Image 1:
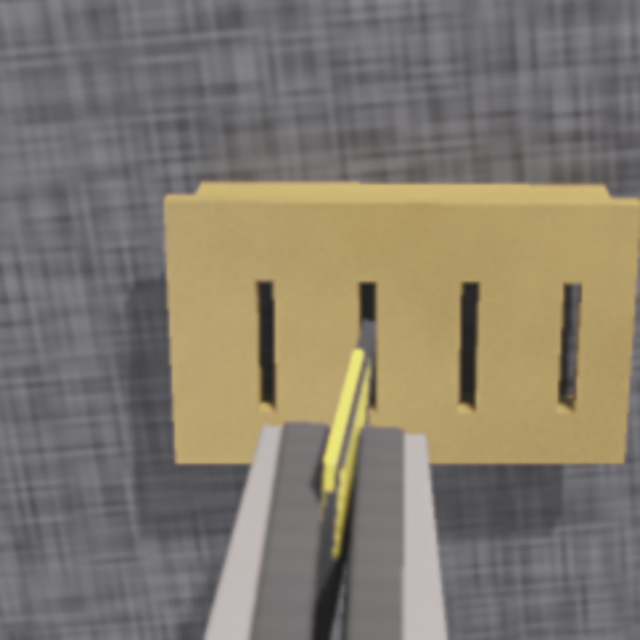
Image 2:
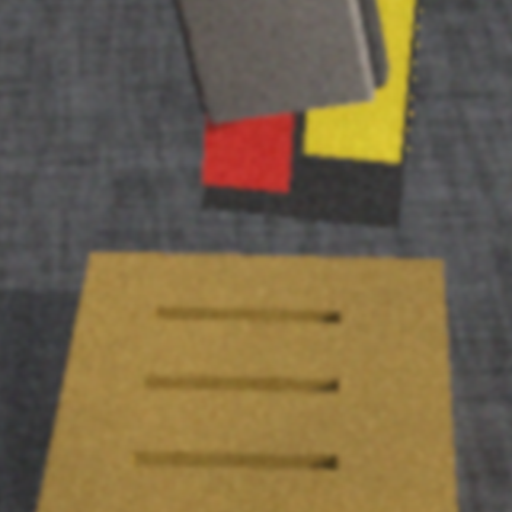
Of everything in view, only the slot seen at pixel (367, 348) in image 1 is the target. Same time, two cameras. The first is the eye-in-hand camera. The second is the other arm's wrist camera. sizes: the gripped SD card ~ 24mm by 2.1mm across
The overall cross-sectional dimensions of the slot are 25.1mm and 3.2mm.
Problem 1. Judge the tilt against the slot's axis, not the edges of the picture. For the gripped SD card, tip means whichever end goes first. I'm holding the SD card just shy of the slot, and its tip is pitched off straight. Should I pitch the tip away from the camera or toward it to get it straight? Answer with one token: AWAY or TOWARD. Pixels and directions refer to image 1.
TOWARD
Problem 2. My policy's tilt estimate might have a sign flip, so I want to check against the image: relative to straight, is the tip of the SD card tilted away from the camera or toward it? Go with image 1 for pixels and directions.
The tip is tilted away from the camera.
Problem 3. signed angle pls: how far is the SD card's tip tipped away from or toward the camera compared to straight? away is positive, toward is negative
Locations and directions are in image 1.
+2.7°
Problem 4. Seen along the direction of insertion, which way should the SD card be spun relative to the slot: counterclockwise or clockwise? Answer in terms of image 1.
It should be spun counterclockwise.
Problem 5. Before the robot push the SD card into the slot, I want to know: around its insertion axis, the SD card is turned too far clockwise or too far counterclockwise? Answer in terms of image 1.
Too far clockwise
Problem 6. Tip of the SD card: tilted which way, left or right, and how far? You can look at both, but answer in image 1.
4.8° to the right
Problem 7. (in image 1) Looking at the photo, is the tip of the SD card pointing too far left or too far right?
It's pointing too far right.
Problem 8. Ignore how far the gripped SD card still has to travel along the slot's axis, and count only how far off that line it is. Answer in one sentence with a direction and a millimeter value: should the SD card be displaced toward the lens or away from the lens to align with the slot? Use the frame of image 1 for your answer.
It should be displaced 7.5 mm away from the lens.
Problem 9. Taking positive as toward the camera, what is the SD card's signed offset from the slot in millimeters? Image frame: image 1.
+7.5 mm
